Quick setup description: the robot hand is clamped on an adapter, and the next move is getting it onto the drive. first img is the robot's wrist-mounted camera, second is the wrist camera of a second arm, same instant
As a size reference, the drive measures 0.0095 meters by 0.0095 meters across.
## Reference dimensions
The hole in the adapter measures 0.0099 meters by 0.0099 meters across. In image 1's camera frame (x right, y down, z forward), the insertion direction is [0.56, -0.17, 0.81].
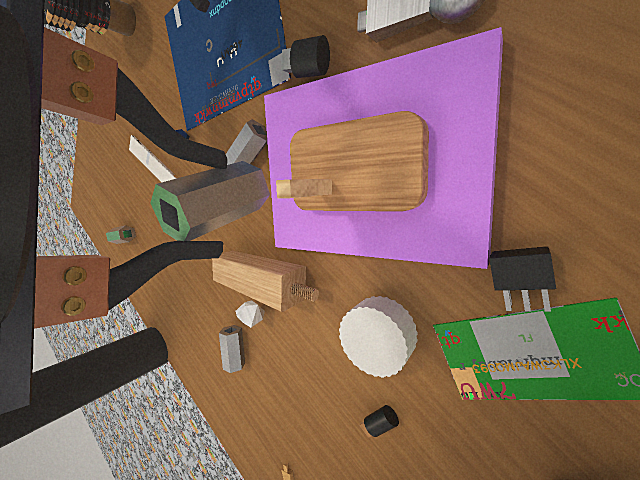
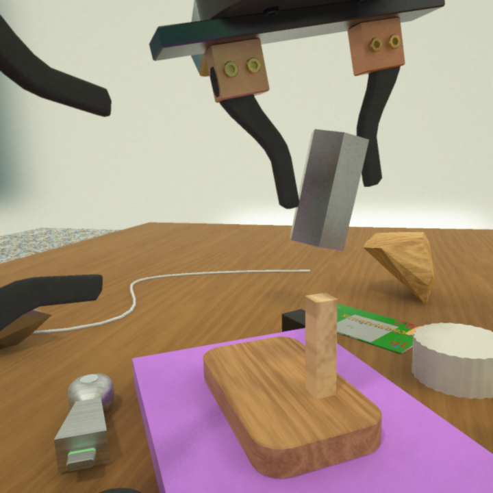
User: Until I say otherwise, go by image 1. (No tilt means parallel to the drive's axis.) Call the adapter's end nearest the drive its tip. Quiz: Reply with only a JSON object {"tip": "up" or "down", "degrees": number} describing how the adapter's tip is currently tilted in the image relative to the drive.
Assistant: {"tip": "up", "degrees": 13}

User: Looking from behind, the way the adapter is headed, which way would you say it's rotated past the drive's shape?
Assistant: Clockwise.

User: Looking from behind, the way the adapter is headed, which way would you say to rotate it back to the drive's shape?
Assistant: Counterclockwise.

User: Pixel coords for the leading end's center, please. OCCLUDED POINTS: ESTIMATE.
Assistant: (251, 185)

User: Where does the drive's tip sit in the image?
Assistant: (283, 189)

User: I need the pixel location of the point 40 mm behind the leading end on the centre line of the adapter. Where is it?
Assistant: (171, 214)

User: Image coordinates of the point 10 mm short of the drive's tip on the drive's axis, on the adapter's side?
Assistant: (269, 189)

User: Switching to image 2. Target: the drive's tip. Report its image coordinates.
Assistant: (321, 297)

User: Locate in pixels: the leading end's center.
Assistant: (315, 243)

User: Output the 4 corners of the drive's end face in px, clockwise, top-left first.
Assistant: (304, 295), (325, 292), (338, 299), (316, 302)

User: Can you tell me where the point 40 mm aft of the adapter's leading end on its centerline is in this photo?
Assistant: (338, 138)

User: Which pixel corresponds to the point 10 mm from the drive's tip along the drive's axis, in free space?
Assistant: (321, 272)

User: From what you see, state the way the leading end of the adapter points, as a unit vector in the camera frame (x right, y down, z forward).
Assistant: [-0.19, 0.97, 0.13]

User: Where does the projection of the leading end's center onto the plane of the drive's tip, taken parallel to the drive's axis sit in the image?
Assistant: (315, 298)

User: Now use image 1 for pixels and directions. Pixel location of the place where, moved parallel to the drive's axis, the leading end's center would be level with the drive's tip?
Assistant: (283, 184)

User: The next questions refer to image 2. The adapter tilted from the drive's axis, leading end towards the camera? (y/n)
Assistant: yes

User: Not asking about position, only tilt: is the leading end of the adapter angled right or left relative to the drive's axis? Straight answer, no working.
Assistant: left

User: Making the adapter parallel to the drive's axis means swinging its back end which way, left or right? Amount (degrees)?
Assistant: left, 12 deg
